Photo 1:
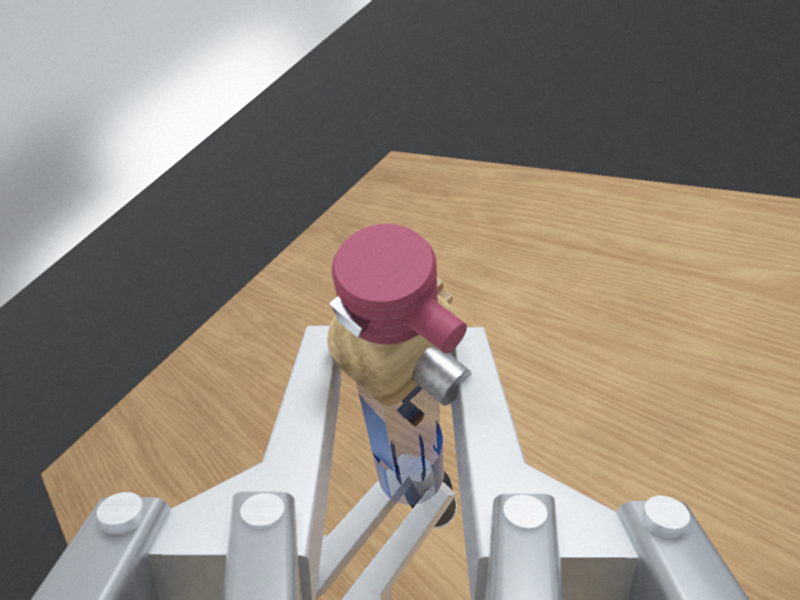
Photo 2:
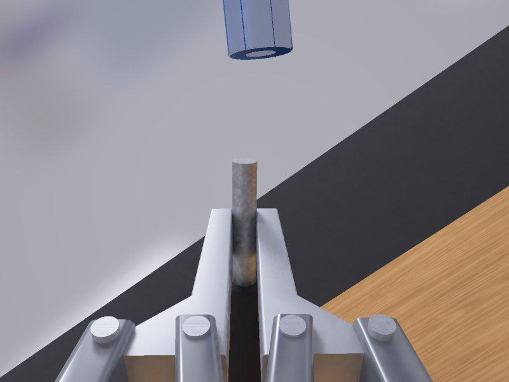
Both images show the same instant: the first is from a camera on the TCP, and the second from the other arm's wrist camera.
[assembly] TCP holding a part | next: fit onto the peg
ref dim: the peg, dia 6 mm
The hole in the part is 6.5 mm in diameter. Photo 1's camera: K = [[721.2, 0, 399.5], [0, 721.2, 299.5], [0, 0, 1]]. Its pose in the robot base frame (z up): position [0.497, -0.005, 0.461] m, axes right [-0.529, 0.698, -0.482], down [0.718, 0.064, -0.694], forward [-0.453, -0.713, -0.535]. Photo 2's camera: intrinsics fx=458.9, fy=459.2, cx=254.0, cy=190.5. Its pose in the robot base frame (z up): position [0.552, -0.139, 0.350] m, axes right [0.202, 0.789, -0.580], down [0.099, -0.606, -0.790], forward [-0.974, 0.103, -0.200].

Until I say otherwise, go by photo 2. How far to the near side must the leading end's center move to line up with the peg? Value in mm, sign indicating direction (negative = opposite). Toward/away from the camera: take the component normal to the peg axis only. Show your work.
Leading end at [260, 53], peg at [244, 160]
Gap along the axis ≈ 24.5 mm
Pushed straight on, it lands at [259, 164]
Its miss has a component of 3.5 px to the near side
Scale that way ≈ 0.99 px/mm
Offset = 3.5 / 0.99 = 3.5 mm
=> -3.5
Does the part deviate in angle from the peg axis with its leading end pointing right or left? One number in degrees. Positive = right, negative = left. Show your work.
Leading end at [260, 53]
10 mm back along its center line: [256, 5]
If it were straight, that would be at [261, 3]
The difference has a component of 5.3 px left
At about 4.75 px/mm, that's 5.3 / 4.75 = 1.1 mm
Its back end leans asin(1.1 / 10) = 6° that way, so its leading end points right
=> 6
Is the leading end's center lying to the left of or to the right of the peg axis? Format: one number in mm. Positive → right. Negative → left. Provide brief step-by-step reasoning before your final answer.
Leading end at [260, 53], peg at [244, 160]
Gap along the axis ≈ 24.5 mm
Pushed straight on, it lands at [259, 164]
Its miss has a component of 14.5 px right
Scale that way ≈ 4.27 px/mm
Offset = 14.5 / 4.27 = 3.4 mm
=> 3.4
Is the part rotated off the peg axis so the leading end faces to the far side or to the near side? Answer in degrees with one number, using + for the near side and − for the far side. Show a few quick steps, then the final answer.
Leading end at [260, 53]
10 mm back along its center line: [256, 5]
If it were straight, that would be at [261, 3]
The difference has a component of 0.8 px to the far side
At about 0.46 px/mm, that's 0.8 / 0.46 = 1.7 mm
Its back end leans asin(1.7 / 10) = 10° that way, so its leading end points to the near side
=> 10
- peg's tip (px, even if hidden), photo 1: [419, 469]
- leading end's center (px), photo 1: [410, 472]
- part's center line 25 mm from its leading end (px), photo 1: [404, 422]
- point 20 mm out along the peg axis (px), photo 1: [412, 453]
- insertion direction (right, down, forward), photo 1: [0.10, 0.39, 0.92]
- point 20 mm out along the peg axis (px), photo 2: [245, 74]
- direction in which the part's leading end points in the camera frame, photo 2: [0.10, 0.99, 0.12]
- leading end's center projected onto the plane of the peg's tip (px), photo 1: [419, 489]
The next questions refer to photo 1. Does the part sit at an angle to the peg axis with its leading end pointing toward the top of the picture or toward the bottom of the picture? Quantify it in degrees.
12° down
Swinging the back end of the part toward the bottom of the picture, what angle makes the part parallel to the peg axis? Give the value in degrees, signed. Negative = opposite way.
12
